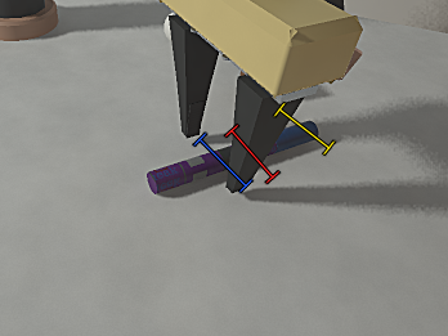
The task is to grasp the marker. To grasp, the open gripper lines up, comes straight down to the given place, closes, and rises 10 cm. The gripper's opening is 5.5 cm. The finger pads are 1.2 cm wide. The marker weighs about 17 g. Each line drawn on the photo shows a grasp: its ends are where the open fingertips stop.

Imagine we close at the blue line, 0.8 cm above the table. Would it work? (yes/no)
yes
